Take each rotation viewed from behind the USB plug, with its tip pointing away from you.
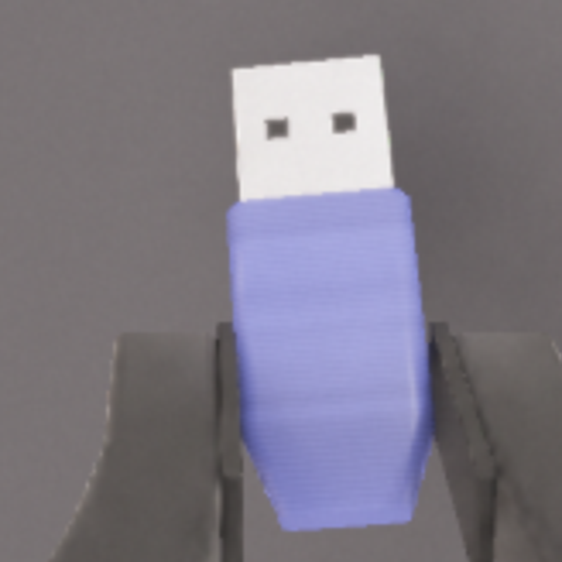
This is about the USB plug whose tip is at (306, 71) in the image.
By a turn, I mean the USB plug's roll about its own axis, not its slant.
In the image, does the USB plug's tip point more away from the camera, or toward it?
Away
